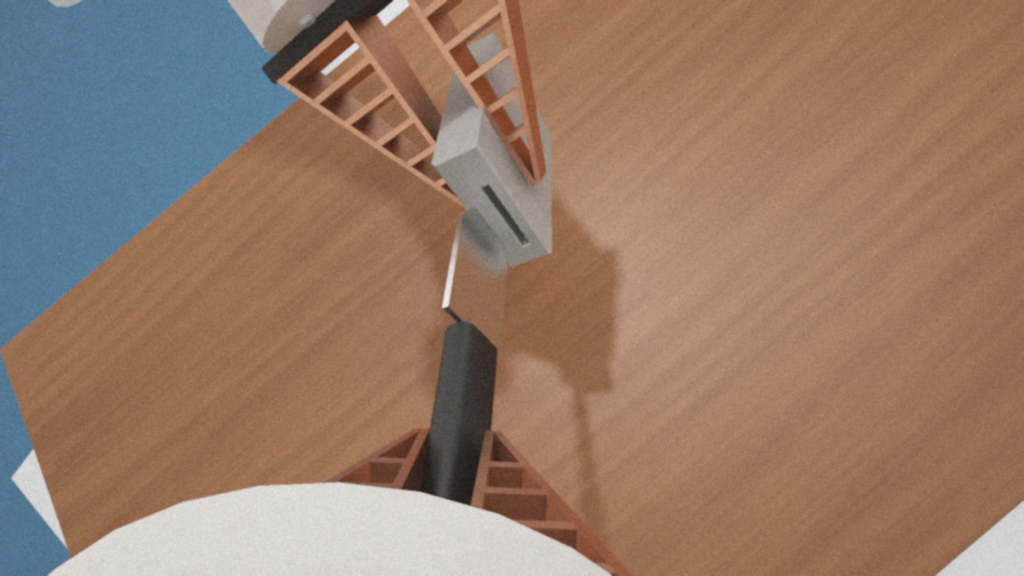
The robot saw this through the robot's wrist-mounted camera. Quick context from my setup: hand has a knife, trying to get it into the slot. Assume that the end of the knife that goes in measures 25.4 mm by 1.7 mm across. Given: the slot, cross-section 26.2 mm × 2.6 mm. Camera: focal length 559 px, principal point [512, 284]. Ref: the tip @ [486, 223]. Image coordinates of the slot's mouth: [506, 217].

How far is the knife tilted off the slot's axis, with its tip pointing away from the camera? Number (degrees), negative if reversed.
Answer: -1
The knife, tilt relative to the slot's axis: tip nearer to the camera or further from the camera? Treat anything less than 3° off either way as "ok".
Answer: ok
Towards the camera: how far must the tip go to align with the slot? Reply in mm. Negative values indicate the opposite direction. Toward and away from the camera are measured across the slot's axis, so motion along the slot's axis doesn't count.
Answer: 3.0
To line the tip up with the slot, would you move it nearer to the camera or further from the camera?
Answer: Nearer
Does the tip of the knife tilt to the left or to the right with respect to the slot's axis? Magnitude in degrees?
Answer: 0°
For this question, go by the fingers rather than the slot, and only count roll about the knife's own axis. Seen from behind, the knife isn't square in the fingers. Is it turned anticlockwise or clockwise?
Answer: anticlockwise
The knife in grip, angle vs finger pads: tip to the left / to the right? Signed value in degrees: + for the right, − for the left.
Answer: 1
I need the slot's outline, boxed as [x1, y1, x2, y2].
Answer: [481, 185, 529, 246]
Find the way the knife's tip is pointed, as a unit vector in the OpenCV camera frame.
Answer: [0.05, -0.75, 0.66]
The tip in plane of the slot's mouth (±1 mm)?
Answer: Yes
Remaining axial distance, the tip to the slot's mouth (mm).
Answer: 0.2 mm
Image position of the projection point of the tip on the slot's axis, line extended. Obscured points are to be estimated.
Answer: [506, 218]
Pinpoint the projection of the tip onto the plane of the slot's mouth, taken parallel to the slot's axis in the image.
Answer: [486, 222]
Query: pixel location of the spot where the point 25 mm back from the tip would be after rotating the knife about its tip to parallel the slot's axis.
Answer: [480, 282]
